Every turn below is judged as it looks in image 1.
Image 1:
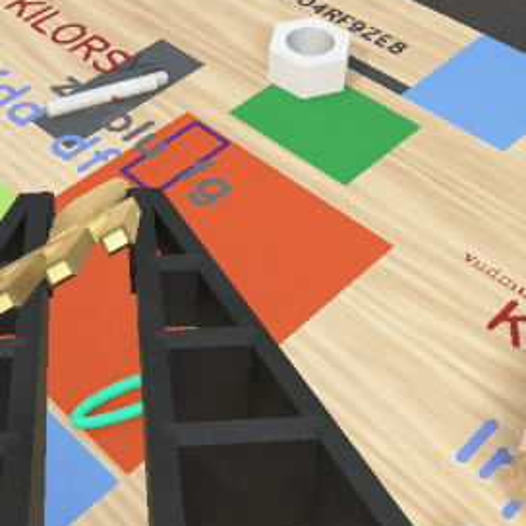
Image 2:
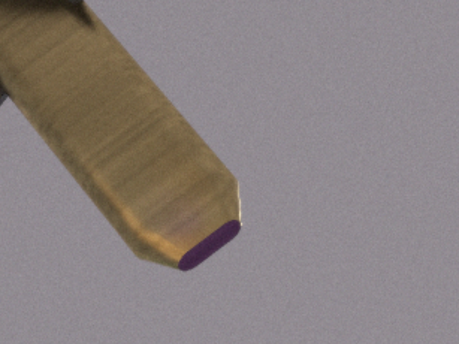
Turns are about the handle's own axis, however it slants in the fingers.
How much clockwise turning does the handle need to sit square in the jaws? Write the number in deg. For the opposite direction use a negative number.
26
